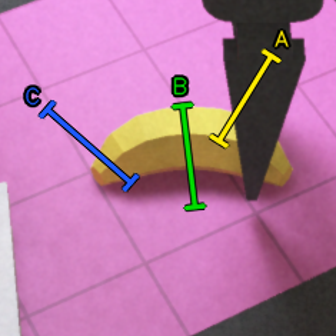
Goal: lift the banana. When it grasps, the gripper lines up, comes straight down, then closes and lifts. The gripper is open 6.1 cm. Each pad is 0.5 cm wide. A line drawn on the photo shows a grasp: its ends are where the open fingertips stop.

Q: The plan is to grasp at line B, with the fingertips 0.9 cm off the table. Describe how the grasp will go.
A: It's held firmly, and lifts cleanly.
